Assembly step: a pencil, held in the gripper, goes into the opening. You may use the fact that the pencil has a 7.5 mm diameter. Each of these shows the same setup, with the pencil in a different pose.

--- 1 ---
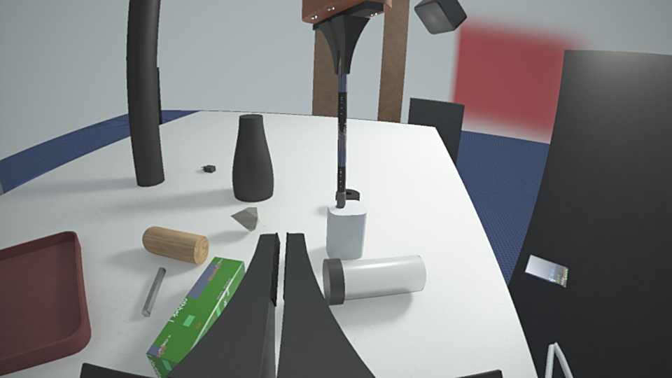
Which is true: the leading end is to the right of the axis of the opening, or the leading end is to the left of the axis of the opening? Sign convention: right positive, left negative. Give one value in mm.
1.3
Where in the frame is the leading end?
[341, 206]

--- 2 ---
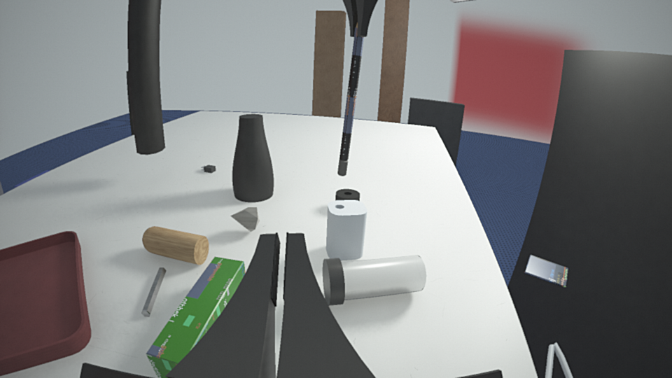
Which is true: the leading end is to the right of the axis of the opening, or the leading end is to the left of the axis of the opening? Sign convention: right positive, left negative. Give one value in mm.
0.3
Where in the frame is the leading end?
[341, 175]

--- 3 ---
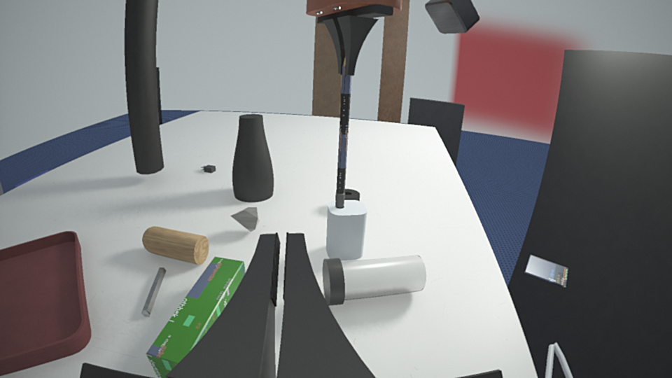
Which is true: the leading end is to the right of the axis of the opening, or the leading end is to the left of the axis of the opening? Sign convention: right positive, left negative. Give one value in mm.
0.0
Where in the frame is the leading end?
[339, 206]

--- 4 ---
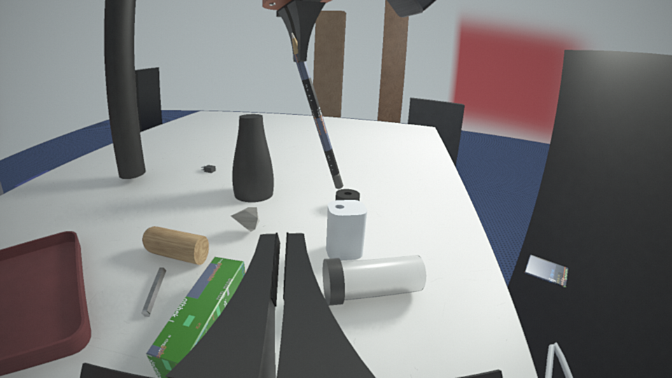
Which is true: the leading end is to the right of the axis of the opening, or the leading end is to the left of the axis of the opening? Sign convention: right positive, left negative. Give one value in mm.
-0.8
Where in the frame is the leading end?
[339, 187]

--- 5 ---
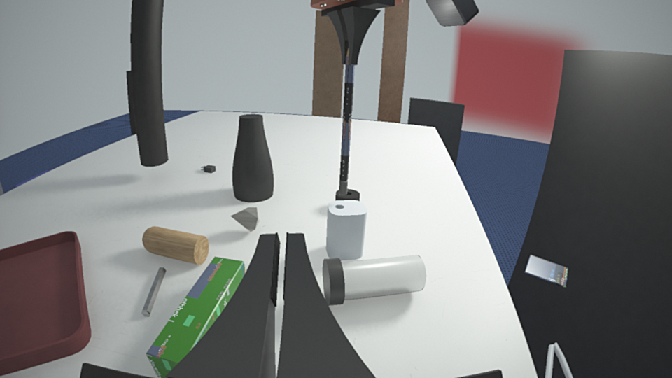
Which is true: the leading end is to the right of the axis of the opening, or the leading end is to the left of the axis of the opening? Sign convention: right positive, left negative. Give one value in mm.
2.1
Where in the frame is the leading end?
[342, 194]

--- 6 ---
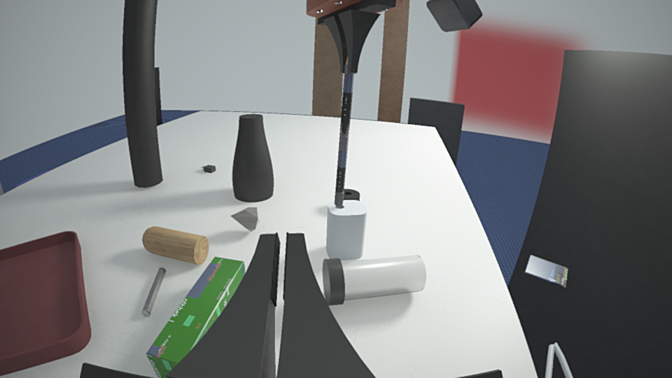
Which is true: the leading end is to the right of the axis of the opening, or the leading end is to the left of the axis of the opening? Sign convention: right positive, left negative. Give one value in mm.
-1.1
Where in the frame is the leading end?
[338, 204]

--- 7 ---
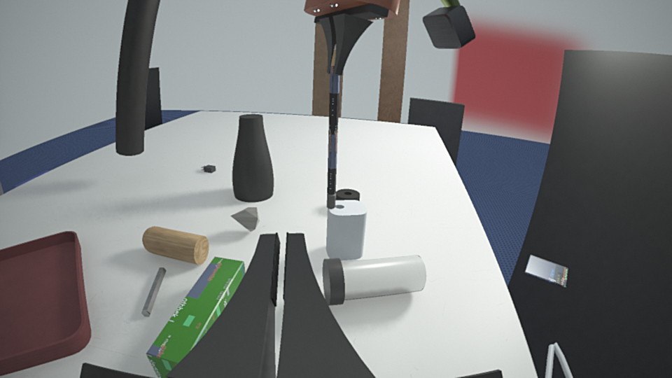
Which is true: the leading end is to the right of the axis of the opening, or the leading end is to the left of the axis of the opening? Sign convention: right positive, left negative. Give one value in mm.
-7.3
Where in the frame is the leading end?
[331, 207]

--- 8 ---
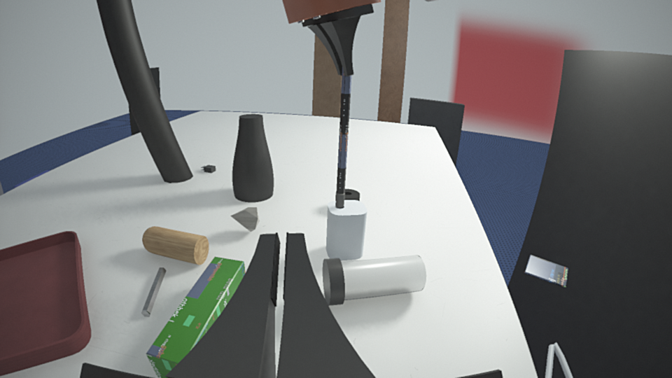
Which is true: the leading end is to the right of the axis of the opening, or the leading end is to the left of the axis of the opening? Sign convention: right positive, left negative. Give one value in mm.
0.0
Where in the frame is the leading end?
[339, 206]
